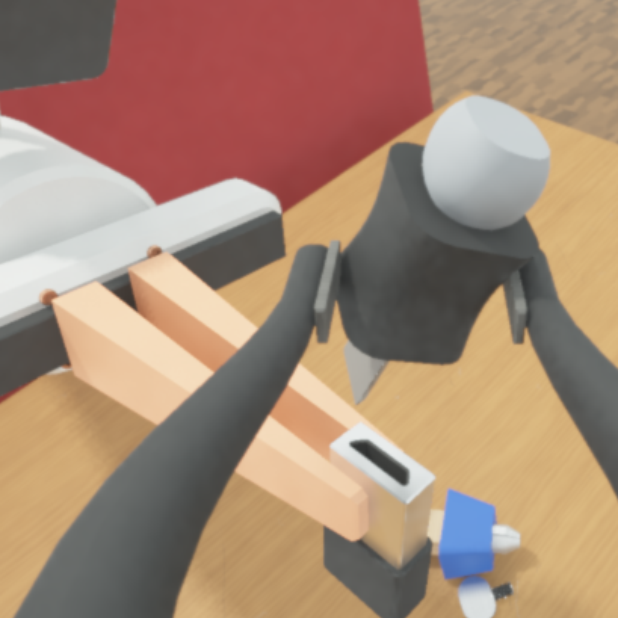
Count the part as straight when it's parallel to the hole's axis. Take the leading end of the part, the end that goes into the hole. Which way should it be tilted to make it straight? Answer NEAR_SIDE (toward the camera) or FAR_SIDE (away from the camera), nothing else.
NEAR_SIDE
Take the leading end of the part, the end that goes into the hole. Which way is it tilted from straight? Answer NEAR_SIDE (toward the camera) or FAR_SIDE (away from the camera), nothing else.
FAR_SIDE
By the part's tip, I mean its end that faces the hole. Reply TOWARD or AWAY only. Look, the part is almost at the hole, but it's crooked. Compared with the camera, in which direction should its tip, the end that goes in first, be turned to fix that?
TOWARD
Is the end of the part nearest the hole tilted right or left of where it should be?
left
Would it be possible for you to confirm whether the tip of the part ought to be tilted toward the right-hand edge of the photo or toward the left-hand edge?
It ought to be tilted toward the right-hand edge.
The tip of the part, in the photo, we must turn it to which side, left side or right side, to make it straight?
right
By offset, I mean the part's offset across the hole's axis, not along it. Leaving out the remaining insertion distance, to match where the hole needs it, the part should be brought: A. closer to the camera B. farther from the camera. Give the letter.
A
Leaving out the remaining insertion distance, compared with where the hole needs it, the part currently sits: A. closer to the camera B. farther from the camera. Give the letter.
B
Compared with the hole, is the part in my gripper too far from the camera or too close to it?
It's too far from the camera.
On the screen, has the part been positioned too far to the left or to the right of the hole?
It has been positioned too far to the left.
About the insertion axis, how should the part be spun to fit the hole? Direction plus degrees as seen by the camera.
CCW 32°
